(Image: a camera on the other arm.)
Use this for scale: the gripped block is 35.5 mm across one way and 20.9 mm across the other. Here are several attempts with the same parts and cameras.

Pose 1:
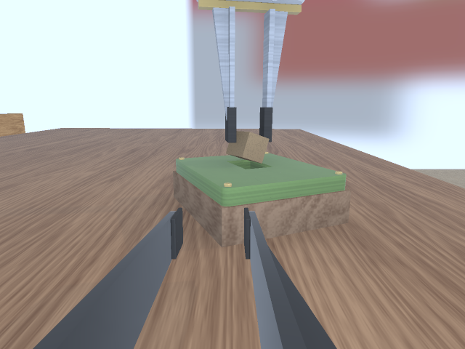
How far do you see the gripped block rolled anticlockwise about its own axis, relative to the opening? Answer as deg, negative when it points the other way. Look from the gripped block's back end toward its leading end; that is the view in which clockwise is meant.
-0.2
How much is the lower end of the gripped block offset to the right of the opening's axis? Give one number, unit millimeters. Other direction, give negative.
-5
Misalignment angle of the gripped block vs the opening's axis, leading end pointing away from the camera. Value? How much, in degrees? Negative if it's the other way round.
-11.8
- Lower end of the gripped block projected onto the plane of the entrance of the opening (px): (243, 163)
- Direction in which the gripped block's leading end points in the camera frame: [-0.29, 0.96, 0.02]

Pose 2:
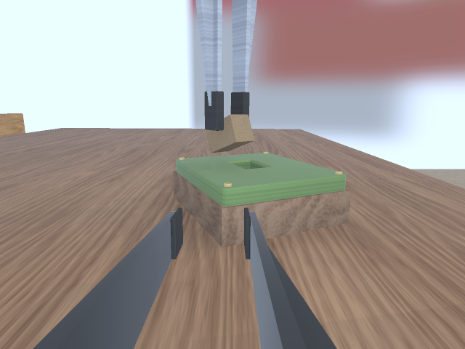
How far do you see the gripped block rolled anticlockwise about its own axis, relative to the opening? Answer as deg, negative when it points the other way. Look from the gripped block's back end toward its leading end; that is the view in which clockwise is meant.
17.9
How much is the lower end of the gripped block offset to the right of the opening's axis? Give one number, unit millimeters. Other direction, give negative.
-15
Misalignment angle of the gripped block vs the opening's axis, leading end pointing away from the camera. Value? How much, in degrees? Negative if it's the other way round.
-16.3
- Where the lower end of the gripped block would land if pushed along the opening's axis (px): (232, 166)
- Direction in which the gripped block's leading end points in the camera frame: [0.22, 0.97, -0.07]

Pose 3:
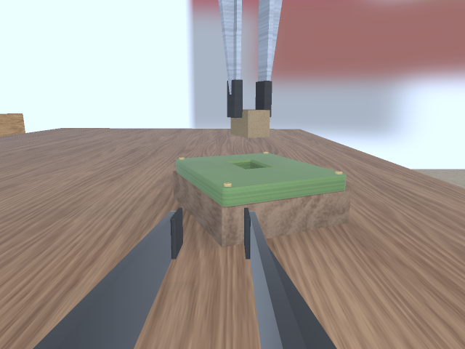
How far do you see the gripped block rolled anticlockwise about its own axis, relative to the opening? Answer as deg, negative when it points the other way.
0.0
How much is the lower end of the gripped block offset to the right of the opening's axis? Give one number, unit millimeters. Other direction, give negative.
0
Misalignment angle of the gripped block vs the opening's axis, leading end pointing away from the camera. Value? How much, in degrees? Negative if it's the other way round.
0.0
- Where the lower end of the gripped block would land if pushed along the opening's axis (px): (248, 163)
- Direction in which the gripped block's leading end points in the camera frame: [0.00, 0.98, 0.22]

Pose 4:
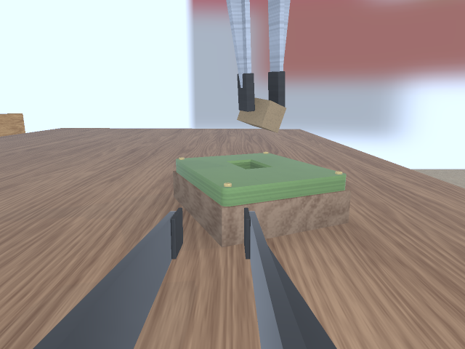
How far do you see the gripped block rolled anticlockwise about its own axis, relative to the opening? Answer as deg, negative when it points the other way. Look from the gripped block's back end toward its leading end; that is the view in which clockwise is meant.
12.2
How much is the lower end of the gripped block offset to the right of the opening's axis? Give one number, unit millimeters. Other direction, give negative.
7
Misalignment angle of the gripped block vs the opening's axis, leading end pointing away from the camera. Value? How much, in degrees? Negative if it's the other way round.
-6.3
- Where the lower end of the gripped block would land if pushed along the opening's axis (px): (256, 163)
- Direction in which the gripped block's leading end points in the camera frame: [-0.32, 0.94, 0.12]
